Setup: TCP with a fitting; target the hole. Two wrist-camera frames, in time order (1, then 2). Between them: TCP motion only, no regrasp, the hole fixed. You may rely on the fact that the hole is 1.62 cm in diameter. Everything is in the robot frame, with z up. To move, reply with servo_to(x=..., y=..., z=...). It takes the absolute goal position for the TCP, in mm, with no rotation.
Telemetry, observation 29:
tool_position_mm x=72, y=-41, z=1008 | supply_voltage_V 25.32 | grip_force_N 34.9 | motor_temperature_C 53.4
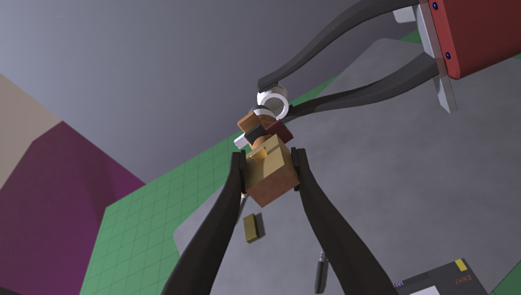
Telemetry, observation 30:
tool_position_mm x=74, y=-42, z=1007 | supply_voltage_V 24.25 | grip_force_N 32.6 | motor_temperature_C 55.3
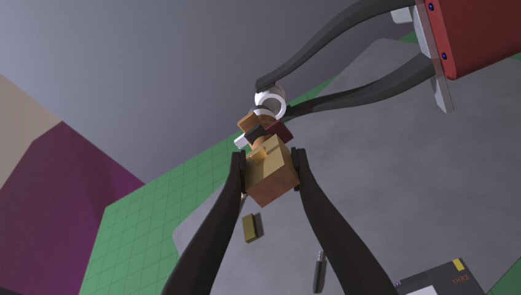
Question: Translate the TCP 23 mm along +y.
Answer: servo_to(x=74, y=-19, z=1007)

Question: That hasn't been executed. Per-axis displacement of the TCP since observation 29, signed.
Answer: x=2, y=-1, z=-1
